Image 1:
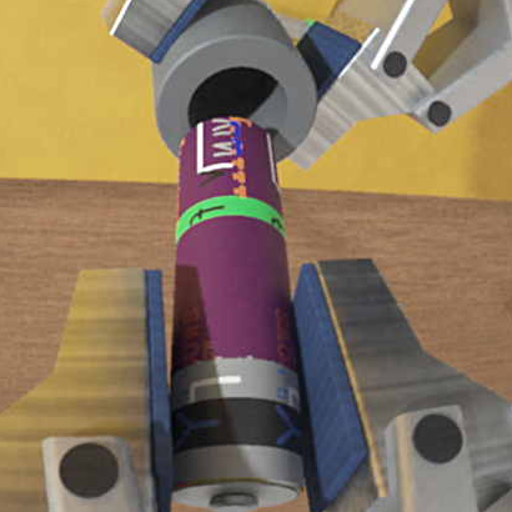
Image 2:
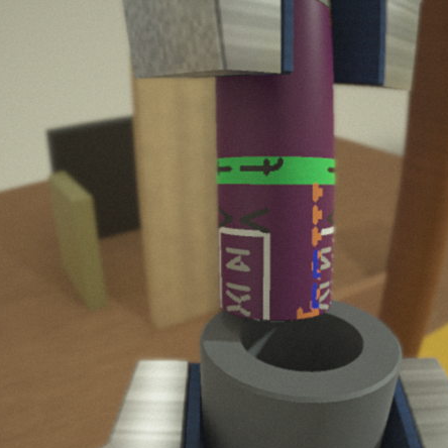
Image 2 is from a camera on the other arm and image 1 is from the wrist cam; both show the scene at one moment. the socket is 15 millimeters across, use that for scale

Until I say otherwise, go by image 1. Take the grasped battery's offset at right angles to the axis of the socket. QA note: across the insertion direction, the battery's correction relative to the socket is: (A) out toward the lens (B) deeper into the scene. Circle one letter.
A
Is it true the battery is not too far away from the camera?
No
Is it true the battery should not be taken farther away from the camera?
Yes
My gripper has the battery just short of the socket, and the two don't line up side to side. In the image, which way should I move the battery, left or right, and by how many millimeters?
Right, 3.2 mm
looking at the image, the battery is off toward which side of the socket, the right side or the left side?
the left side
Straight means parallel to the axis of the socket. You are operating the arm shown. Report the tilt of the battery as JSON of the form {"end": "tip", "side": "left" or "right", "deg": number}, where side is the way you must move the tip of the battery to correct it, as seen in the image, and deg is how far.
{"end": "tip", "side": "left", "deg": 8}
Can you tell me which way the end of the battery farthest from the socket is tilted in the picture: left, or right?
Left
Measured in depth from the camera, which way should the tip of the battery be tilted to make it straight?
Away from the camera
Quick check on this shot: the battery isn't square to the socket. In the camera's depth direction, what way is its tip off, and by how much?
Toward the camera, 6°
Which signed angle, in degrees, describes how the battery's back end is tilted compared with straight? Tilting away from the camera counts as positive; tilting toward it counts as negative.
+6°
